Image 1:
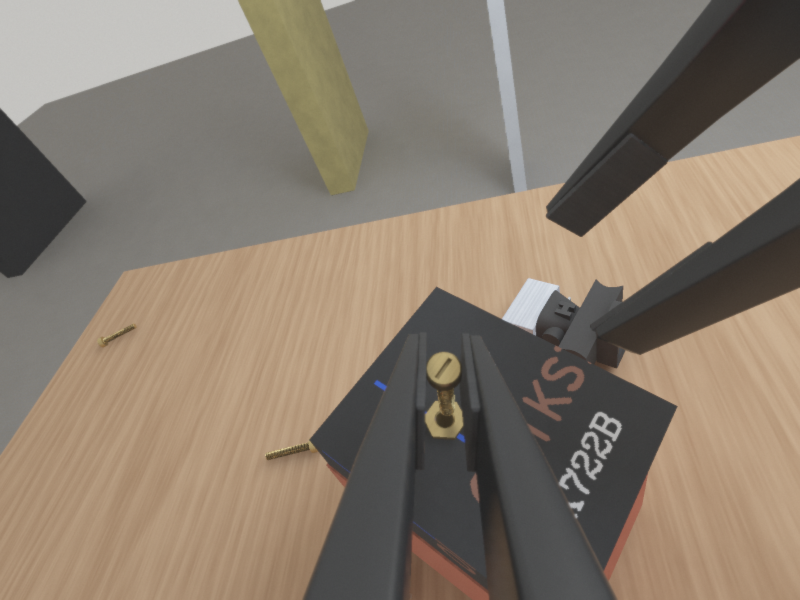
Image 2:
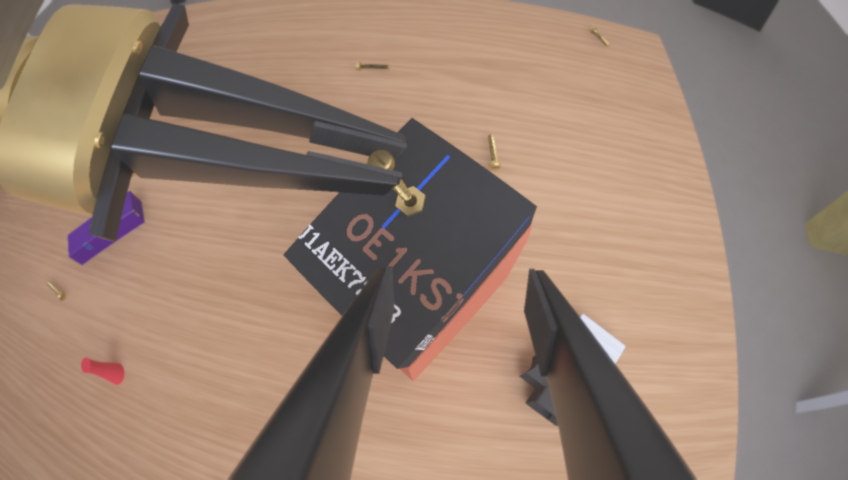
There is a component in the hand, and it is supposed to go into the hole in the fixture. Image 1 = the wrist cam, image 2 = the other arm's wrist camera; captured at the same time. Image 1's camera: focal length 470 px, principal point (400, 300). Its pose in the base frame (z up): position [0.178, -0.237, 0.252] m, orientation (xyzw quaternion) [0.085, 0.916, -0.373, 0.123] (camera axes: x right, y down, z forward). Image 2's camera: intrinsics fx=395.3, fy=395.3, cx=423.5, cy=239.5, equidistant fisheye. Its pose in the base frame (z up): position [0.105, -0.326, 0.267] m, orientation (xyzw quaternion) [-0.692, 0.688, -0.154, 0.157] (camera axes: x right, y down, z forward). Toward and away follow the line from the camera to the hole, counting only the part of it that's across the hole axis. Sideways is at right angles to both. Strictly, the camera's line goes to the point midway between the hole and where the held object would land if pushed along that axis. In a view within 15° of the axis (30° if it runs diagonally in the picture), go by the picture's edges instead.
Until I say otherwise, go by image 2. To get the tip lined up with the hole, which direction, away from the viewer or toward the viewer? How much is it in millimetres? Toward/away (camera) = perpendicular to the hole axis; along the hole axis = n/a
away, 1 mm
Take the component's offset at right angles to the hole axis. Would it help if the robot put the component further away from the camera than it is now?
Yes
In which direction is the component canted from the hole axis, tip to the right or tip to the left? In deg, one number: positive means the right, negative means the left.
5.6
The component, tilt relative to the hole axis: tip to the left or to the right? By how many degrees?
right, 5.6 degrees
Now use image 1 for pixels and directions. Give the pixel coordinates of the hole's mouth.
(444, 418)
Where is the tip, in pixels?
(447, 408)
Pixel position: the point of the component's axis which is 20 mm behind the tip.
(445, 387)
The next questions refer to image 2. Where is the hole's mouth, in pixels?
(410, 200)
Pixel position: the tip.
(406, 195)
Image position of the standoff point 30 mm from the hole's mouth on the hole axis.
(396, 171)
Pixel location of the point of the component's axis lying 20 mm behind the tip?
(391, 176)
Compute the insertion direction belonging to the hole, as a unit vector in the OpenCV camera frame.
[0.14, 0.28, 0.95]
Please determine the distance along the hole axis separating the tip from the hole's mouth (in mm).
8 mm
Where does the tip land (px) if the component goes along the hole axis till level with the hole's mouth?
(409, 202)
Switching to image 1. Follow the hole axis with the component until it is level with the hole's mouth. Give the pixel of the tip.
(448, 418)
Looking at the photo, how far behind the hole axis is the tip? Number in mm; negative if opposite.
0
